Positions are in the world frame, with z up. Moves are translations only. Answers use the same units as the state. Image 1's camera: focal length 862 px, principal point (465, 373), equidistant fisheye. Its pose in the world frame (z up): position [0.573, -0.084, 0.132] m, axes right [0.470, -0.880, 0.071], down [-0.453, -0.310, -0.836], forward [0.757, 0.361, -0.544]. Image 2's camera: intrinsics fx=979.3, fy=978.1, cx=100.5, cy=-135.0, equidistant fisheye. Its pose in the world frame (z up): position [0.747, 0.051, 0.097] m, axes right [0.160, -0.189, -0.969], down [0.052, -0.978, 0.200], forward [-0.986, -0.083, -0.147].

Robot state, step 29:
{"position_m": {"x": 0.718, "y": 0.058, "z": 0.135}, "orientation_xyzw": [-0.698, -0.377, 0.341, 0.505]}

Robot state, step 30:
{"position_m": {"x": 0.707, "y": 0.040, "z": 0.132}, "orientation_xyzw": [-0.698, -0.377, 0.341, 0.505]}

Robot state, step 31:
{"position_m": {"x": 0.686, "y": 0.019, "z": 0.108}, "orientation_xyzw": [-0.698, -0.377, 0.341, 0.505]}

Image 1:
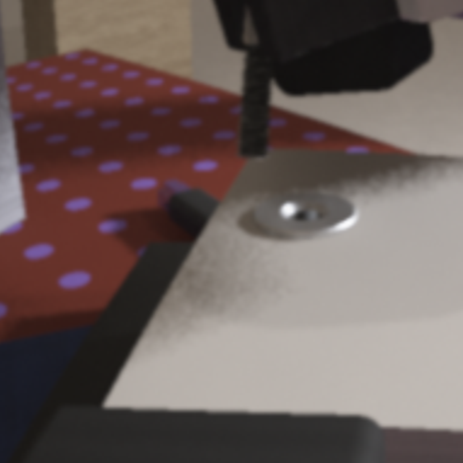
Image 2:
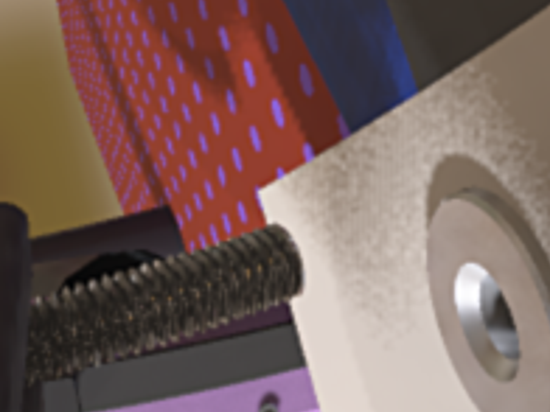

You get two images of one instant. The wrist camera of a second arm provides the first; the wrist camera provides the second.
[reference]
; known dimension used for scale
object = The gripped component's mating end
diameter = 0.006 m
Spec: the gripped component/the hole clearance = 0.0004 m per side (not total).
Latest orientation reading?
[-0.698, -0.377, 0.341, 0.505]
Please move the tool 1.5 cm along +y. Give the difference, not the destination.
{"x": 0.000, "y": 0.015, "z": 0.000}
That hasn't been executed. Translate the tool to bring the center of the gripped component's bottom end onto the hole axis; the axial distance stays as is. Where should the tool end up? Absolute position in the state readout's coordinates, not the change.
{"x": 0.693, "y": 0.013, "z": 0.108}
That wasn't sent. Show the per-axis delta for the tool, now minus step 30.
{"x": -0.021, "y": -0.021, "z": -0.024}
